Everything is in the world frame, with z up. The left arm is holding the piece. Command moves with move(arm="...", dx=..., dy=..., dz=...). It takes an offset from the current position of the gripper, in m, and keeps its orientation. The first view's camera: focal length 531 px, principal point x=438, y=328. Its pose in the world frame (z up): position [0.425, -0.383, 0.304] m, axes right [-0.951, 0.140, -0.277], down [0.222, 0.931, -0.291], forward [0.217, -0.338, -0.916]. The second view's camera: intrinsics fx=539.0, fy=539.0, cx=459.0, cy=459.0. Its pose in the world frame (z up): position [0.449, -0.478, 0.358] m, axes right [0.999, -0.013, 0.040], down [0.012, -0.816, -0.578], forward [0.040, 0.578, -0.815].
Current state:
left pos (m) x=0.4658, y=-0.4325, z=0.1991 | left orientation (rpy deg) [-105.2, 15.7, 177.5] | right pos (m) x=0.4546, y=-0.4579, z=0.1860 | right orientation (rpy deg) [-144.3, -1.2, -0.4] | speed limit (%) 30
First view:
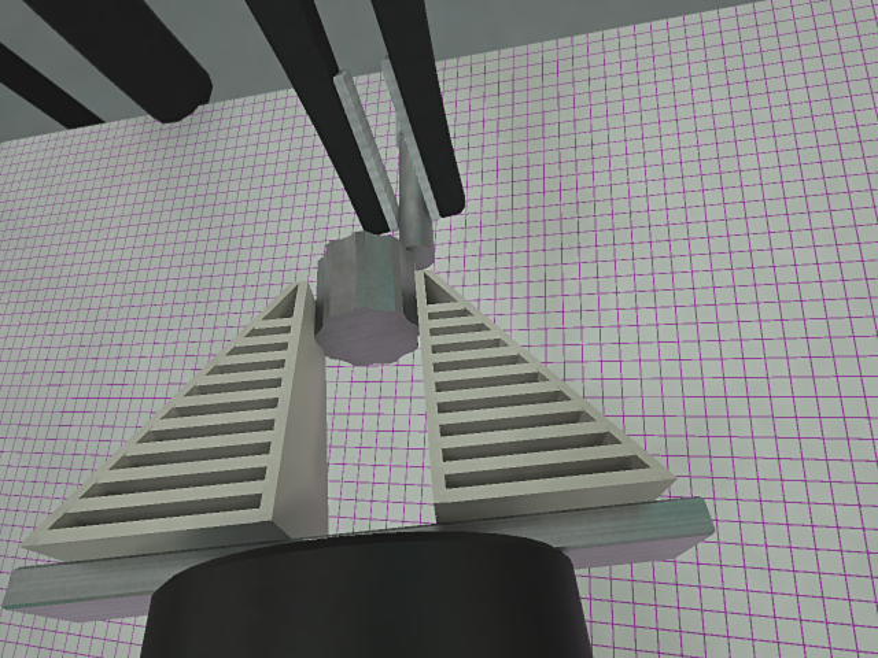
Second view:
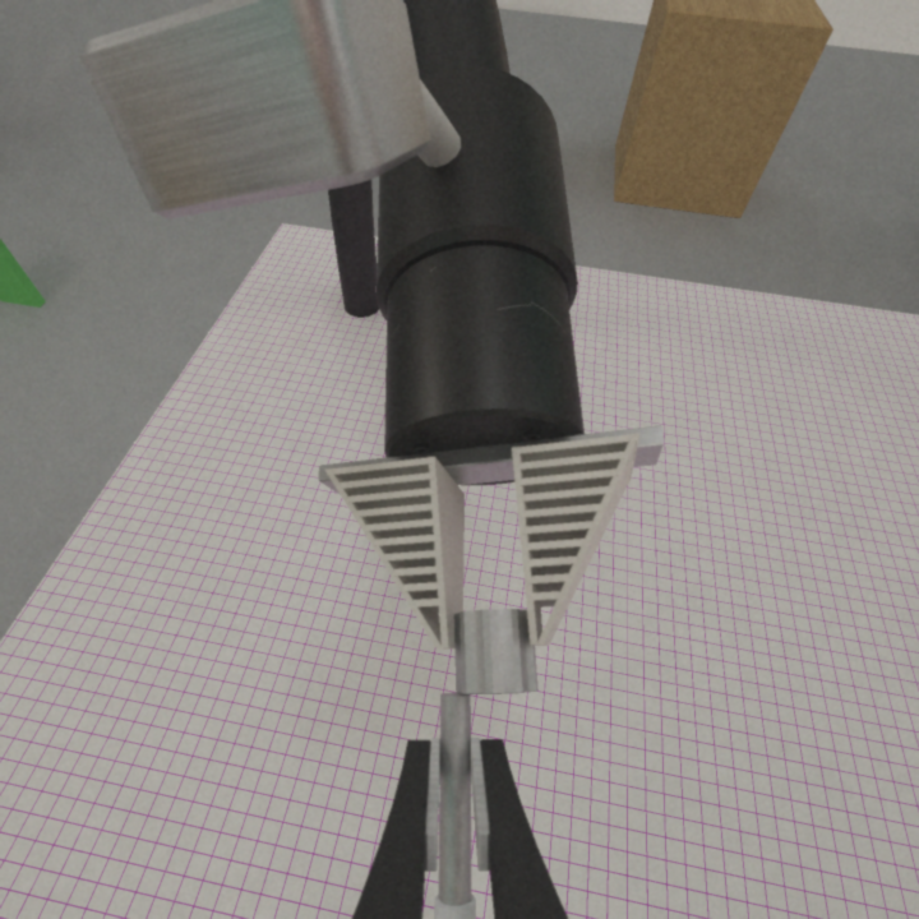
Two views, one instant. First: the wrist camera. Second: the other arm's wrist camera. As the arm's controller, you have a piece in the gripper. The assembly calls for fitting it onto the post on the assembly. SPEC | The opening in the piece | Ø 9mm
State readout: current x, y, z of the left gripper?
x=0.4658, y=-0.4325, z=0.1991
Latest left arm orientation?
[-105.2, 15.7, 177.5]
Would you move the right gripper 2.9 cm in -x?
move(arm="right", dx=-0.0290, dy=0.0000, dz=0.0000)
